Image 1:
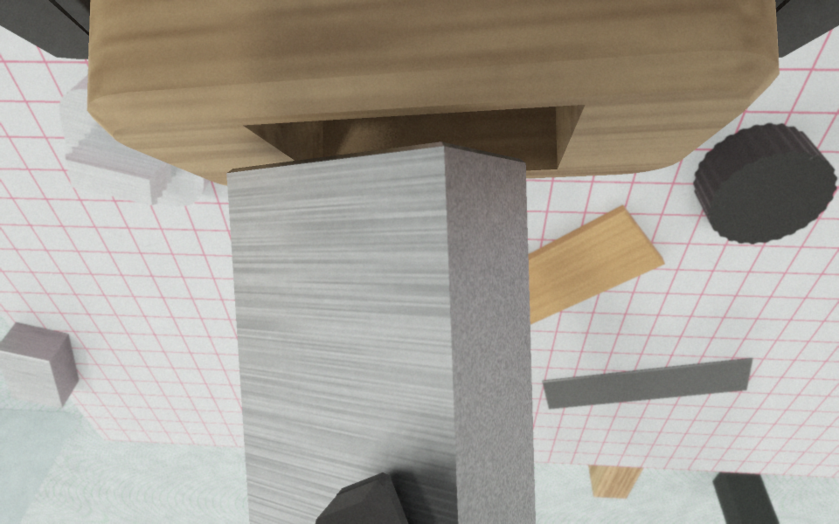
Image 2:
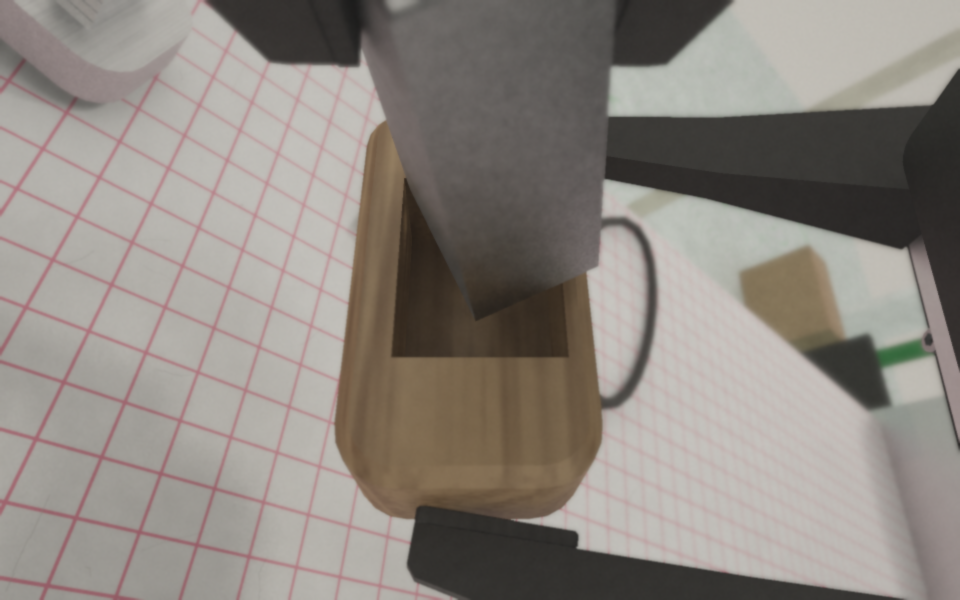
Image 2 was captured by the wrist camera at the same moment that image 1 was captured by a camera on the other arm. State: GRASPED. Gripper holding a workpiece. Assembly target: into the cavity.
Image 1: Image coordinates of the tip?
[378, 163]

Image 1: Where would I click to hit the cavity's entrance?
[424, 150]

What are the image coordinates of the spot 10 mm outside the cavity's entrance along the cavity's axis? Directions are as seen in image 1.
[425, 244]

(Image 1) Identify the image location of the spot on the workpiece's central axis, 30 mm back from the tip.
[392, 450]

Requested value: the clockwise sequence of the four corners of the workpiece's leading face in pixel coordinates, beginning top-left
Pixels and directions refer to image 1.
[232, 168], [441, 141], [520, 158], [340, 177]

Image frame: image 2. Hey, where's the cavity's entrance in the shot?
[479, 260]

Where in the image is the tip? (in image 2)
[499, 227]

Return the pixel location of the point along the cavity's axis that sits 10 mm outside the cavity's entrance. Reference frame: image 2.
[480, 215]

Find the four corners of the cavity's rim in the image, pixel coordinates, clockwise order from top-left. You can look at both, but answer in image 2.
[404, 178], [554, 178], [568, 357], [391, 357]

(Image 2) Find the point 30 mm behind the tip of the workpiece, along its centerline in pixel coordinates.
[468, 47]

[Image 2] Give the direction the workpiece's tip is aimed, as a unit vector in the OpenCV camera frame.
[0.13, 0.49, 0.86]

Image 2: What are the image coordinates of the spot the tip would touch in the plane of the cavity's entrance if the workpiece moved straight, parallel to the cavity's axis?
[498, 235]

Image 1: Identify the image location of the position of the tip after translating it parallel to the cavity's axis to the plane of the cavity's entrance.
[378, 145]

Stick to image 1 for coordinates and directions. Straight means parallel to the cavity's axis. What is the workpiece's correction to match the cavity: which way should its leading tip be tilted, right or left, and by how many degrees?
Right, 2.0 degrees

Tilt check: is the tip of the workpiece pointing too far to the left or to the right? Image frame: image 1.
left

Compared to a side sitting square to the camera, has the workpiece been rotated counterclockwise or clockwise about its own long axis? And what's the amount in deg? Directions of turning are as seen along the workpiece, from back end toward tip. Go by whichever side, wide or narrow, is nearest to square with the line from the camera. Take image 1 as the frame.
Counterclockwise, 35.2°

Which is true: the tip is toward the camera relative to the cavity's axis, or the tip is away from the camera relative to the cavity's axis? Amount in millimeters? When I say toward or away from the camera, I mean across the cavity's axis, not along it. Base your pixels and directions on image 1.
Toward, 1.9 mm

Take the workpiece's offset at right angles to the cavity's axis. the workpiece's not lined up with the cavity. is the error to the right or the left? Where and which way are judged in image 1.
to the left

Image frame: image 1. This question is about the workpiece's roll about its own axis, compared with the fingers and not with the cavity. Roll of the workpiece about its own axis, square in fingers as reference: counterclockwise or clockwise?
Counterclockwise

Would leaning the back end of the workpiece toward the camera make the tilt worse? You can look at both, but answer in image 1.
No

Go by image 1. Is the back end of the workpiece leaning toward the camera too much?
No

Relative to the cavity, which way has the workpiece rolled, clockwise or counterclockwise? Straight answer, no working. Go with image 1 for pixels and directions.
Counterclockwise
